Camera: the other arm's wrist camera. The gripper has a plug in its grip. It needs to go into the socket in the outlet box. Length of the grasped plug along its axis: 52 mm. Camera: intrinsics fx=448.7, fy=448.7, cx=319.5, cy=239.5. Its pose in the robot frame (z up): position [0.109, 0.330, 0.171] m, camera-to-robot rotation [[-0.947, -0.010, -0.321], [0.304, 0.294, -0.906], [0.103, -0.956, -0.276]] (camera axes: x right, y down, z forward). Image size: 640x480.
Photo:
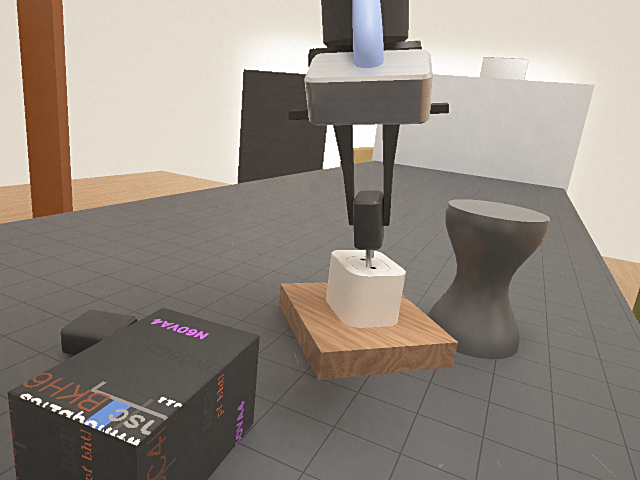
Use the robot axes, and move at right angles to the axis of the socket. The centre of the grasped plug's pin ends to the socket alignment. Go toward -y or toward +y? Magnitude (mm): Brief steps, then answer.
Move to the right ≈ -1.3 mm, along [-0.90, 0.44, 0.00]
Move further from the camera ≈ 3.0 mm, along [-0.44, -0.90, 0.00]
y: -1.3 × 0.44 + 3.0 × -0.9 = -3.3 mm
=> 3.3 mm -y
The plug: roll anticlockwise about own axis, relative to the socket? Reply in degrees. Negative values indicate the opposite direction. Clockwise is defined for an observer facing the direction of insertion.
-29
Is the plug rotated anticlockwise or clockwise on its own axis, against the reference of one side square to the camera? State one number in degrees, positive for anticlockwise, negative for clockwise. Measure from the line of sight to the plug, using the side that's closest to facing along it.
-6
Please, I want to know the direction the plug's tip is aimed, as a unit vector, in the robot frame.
[-0.17, -0.01, -0.99]
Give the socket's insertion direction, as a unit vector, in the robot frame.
[0.00, 0.00, -1.00]
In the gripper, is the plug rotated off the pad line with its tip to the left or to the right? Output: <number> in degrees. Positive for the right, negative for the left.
0
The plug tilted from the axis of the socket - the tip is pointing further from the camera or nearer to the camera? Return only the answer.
further
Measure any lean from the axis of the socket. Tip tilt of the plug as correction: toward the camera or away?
As correction, the tip should be tilted 5° toward the camera.
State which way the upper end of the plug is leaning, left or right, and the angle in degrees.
Left, 9 degrees
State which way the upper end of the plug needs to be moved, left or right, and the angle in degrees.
Right, 9 degrees
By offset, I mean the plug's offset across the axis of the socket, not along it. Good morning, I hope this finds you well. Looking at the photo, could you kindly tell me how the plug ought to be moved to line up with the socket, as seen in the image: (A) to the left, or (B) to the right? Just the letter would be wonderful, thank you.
A
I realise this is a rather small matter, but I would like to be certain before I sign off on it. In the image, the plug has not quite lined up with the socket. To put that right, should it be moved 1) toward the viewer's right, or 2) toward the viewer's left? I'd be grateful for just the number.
2
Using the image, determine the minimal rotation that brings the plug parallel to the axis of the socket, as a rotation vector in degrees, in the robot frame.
[0, -10, 0]
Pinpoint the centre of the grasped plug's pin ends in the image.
(370, 261)
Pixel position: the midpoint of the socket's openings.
(368, 263)
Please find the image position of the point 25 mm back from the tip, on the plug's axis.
(369, 230)
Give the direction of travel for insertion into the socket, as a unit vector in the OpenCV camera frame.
[-0.10, 0.96, 0.28]
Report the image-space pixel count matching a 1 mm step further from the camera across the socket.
0.4
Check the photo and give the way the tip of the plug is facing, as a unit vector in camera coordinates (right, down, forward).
[0.06, 0.94, 0.33]
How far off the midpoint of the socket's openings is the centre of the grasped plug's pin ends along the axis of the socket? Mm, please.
2.6 mm
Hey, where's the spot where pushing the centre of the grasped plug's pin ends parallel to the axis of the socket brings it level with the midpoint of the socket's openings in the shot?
(369, 265)
